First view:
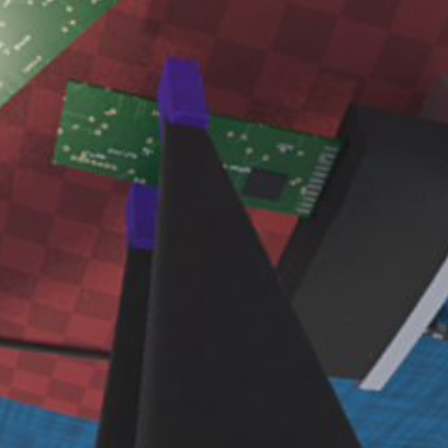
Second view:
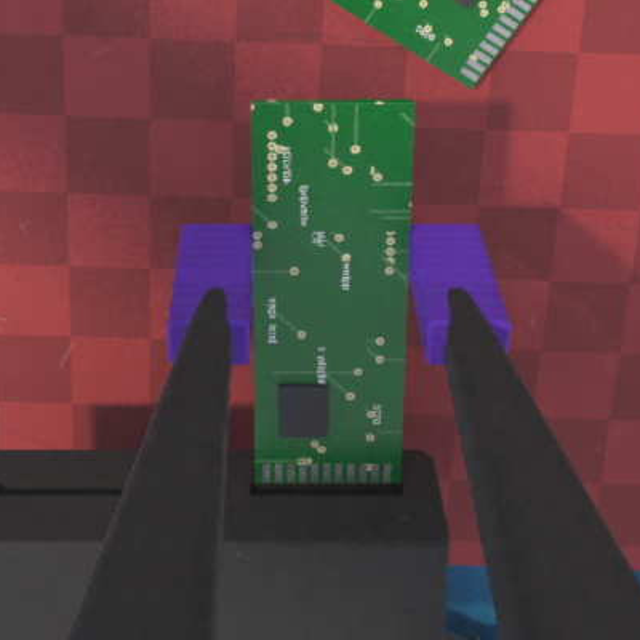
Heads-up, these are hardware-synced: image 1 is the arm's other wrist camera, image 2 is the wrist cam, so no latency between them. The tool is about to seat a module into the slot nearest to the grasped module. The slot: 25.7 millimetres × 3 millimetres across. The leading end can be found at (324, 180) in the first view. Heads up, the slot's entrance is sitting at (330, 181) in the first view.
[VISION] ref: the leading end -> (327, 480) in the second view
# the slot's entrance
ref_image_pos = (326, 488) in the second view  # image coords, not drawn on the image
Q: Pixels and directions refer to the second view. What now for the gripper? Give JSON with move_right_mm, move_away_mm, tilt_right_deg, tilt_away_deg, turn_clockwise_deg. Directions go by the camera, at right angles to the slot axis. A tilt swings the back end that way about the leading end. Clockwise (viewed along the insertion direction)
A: {"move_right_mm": 0.0, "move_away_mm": -0.1, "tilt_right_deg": 0, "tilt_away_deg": 0, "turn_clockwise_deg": 0}
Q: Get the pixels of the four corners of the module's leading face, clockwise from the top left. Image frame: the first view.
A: (341, 139), (342, 142), (308, 217), (308, 214)
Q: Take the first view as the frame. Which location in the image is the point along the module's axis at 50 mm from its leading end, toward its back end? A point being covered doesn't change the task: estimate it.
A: (131, 138)
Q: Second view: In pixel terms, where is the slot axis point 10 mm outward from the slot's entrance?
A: (327, 438)
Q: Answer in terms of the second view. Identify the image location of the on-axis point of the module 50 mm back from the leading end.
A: (331, 210)
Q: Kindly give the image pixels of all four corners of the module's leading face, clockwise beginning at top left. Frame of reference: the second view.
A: (255, 477), (399, 477), (400, 484), (254, 484)
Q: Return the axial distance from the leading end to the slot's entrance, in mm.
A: 2 mm
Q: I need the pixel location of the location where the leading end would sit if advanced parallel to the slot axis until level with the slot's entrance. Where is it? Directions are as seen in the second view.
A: (327, 488)
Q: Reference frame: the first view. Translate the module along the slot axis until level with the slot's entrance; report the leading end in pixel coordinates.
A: (330, 181)
